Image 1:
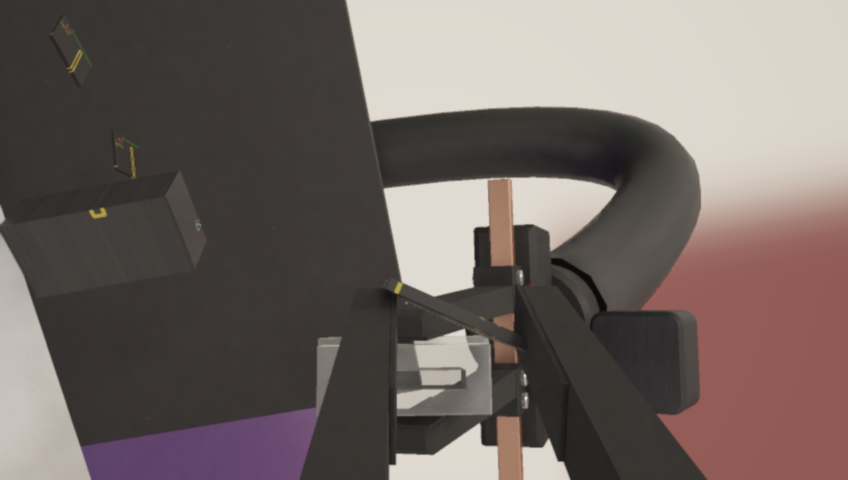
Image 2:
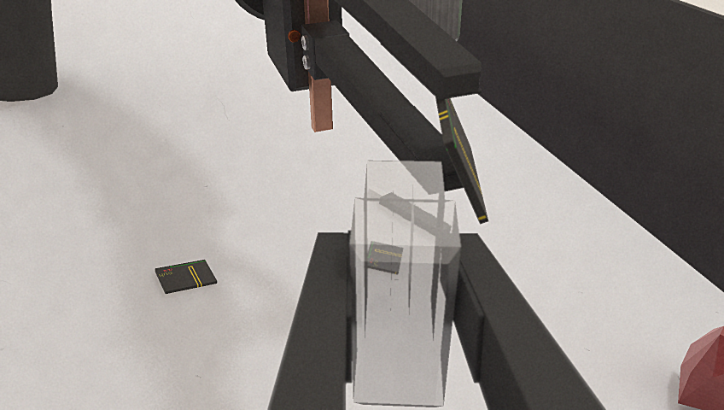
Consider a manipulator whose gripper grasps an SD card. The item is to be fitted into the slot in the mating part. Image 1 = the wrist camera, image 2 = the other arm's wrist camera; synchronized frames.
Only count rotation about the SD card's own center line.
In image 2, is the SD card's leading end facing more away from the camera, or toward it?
toward

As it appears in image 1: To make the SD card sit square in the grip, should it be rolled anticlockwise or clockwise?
anticlockwise

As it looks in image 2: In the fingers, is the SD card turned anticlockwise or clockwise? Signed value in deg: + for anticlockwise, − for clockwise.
+24.4

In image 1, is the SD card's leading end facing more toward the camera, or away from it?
away
